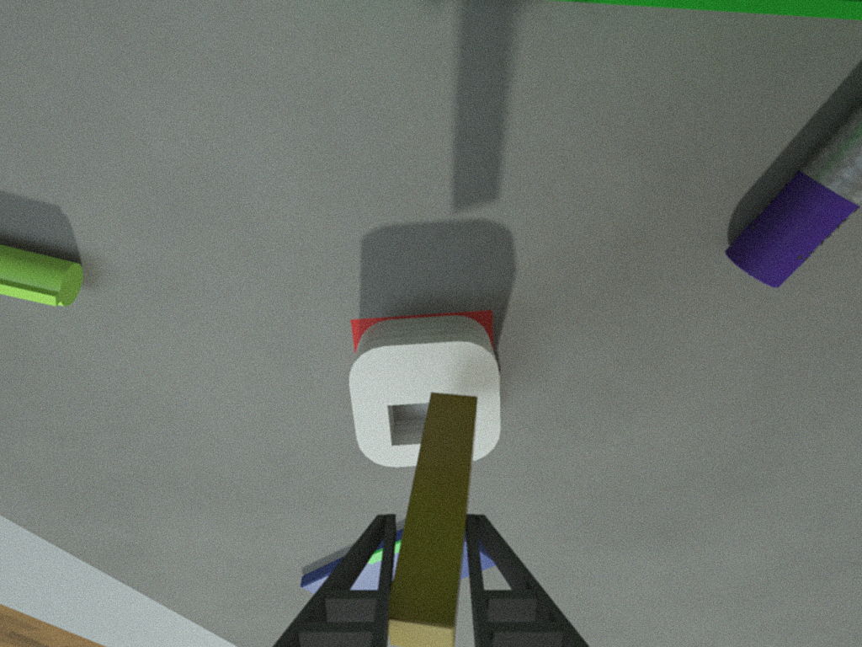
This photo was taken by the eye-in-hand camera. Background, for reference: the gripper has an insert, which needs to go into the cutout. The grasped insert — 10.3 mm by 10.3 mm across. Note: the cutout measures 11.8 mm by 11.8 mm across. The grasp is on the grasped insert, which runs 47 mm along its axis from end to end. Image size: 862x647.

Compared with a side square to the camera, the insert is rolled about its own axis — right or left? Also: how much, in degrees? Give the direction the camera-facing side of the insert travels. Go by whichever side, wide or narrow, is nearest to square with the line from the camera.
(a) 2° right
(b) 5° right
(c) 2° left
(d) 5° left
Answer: d
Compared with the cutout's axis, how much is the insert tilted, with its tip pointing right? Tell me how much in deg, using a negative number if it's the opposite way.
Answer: 10
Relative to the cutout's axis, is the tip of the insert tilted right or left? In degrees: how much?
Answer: 10° right
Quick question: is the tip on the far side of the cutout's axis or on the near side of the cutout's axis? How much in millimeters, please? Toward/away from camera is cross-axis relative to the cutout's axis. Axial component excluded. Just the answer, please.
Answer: 10 mm to the near side
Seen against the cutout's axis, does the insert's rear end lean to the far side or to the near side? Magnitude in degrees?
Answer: 17° to the far side
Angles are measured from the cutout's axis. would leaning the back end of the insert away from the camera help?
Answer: no
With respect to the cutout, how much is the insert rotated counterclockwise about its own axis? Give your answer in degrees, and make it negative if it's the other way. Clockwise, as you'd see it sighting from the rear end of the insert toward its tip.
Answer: -4
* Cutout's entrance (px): (412, 424)
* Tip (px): (454, 409)
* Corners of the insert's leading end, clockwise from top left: (431, 390), (478, 395), (476, 426), (431, 422)
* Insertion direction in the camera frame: [-0.02, -0.36, 0.93]
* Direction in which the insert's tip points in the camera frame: [0.14, -0.62, 0.77]
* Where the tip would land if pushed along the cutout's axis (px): (451, 388)
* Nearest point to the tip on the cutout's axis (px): (412, 447)
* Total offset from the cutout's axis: 14 mm
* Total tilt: 20°
